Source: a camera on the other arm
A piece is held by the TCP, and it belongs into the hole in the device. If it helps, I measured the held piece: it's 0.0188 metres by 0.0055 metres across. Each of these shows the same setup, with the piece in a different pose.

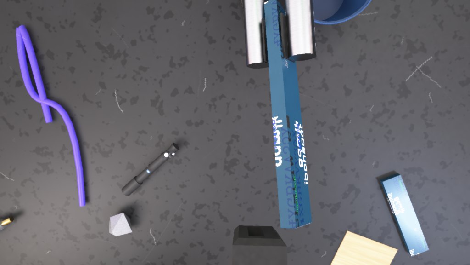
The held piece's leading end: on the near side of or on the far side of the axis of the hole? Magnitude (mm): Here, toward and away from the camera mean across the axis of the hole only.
near side, 6.1 mm
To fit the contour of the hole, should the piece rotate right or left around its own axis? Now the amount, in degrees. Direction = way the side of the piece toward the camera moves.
right, 30 degrees
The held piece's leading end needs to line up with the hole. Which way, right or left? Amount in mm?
left, 15.8 mm
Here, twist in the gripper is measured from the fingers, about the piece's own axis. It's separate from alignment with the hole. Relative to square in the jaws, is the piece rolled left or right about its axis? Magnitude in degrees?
0 degrees
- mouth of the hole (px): (255, 231)

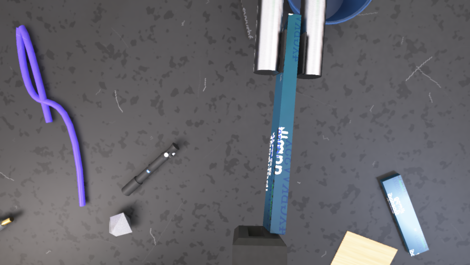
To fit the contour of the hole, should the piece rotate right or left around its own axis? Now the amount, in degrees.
left, 3 degrees
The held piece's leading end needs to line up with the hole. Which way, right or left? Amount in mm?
left, 6.9 mm
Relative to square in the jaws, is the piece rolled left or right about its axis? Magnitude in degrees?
left, 10 degrees
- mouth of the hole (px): (255, 231)
